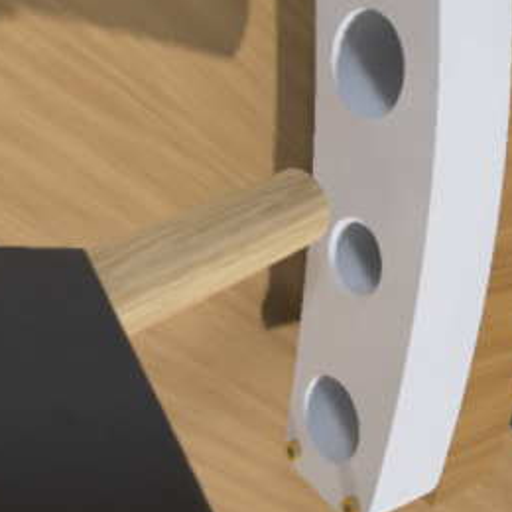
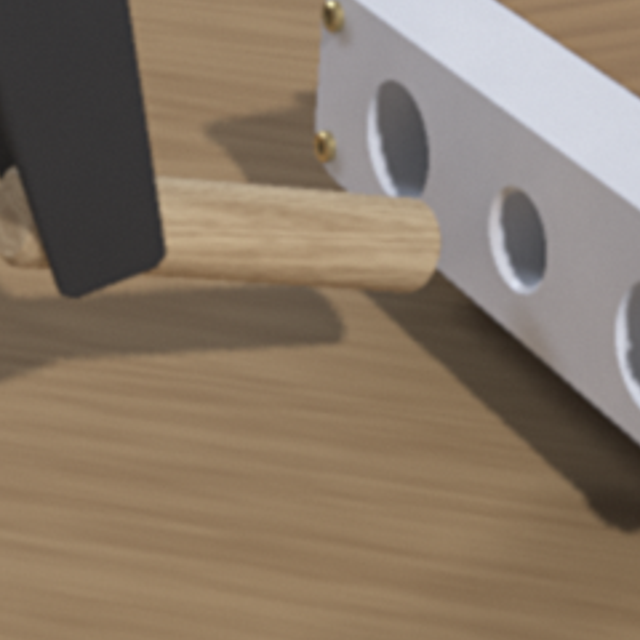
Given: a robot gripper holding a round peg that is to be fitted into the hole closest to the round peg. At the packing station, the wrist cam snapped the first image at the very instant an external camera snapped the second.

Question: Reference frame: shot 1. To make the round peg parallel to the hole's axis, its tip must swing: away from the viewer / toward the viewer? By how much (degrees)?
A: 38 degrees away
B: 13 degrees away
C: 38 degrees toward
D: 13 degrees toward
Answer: D
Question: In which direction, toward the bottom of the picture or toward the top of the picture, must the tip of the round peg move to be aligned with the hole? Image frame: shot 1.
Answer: Down
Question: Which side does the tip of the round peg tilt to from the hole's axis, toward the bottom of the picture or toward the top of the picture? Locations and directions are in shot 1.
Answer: Up
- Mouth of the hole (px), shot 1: (354, 259)
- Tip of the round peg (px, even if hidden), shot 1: (302, 204)
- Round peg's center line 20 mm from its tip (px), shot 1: (235, 235)
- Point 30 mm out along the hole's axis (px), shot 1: (231, 286)
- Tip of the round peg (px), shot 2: (416, 245)
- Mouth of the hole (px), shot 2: (517, 239)
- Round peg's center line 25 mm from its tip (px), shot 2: (293, 236)
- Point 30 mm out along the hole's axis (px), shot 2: (351, 272)
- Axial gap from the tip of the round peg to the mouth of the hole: 11 mm
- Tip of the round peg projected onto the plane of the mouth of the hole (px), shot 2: (476, 234)
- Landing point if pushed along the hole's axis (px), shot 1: (345, 196)
